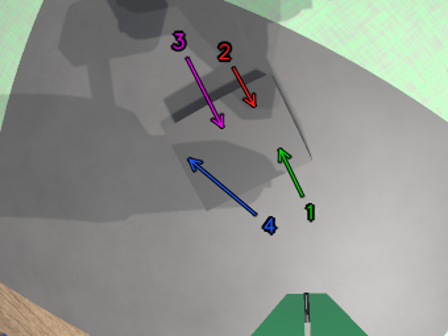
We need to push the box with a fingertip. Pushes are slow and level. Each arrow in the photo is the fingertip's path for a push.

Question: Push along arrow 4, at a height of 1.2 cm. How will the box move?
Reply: It slides, and turns clockwise by about 45° (seen from above).
